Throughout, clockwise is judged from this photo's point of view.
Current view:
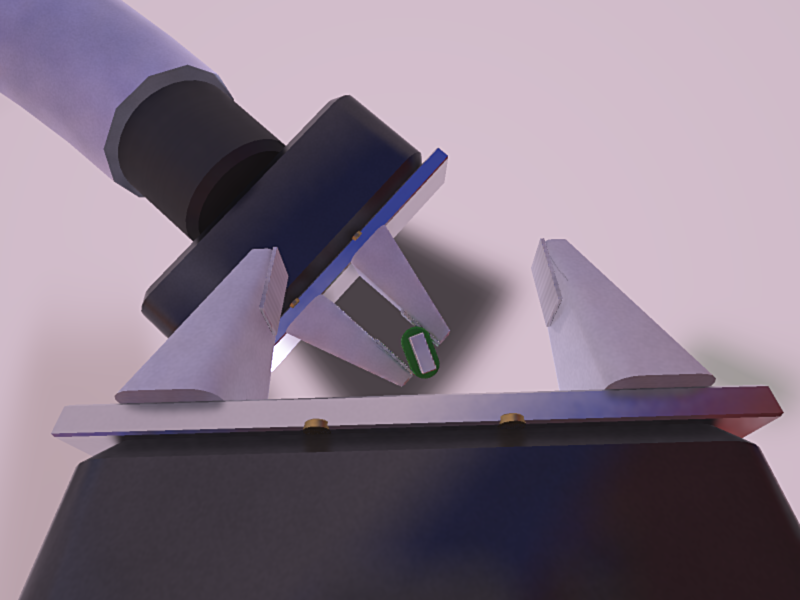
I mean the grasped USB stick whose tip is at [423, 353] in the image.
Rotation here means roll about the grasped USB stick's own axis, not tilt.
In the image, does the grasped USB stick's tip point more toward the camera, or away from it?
Toward
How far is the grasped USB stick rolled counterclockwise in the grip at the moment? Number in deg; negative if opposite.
-27.9
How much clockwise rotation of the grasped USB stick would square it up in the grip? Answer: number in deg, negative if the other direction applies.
-27.9
